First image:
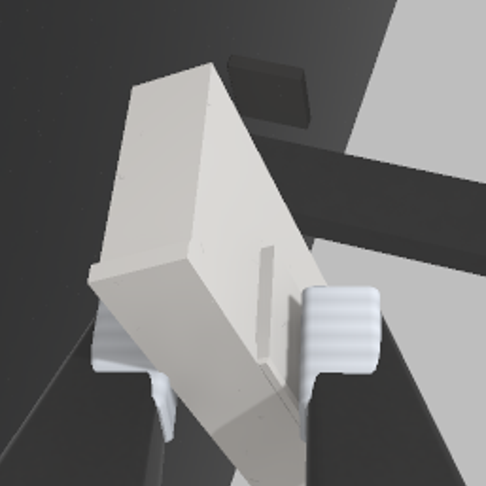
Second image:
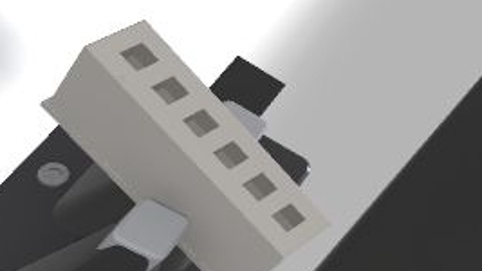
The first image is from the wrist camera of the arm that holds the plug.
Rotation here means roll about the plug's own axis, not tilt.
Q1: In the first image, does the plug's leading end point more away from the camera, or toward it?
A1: Away
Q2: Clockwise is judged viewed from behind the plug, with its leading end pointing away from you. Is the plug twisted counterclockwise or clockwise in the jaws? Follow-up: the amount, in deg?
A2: 19.6 degrees counterclockwise
